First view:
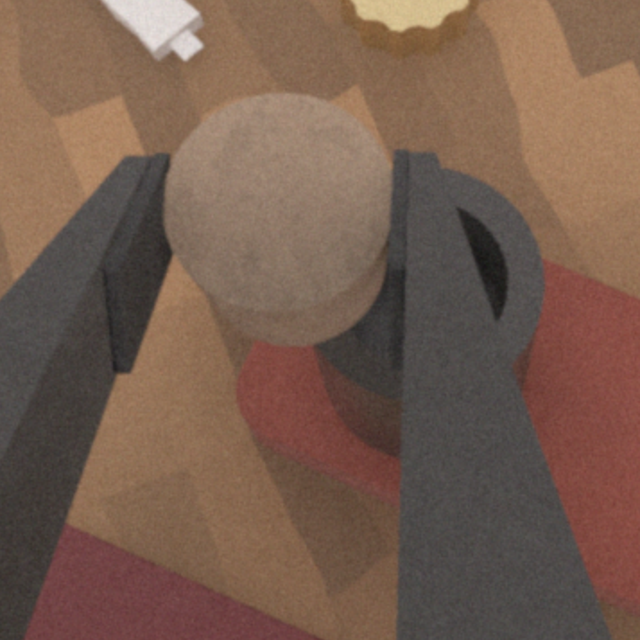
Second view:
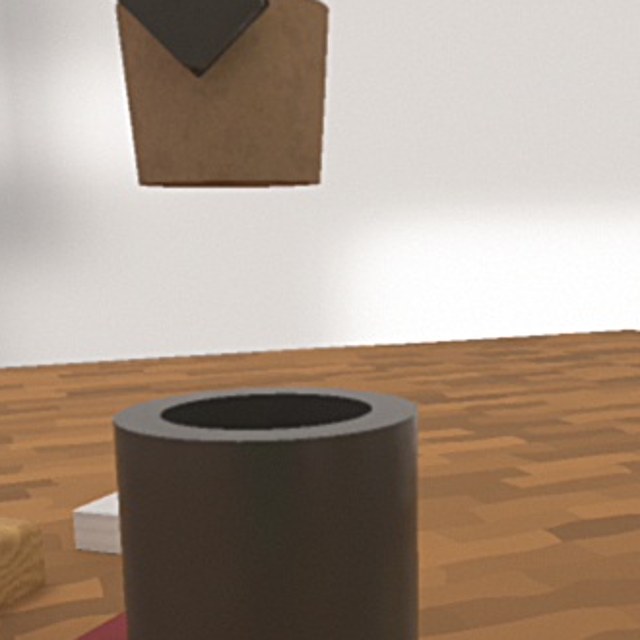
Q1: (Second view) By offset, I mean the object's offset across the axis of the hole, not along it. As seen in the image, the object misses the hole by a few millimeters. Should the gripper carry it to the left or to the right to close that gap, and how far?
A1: To the right, 4 mm
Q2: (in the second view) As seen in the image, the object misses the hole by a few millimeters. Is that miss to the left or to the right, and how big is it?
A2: To the left, 4 mm
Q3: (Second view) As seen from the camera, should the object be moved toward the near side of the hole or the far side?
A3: near
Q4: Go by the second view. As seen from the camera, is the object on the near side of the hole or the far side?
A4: far
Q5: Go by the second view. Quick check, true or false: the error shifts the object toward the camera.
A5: False
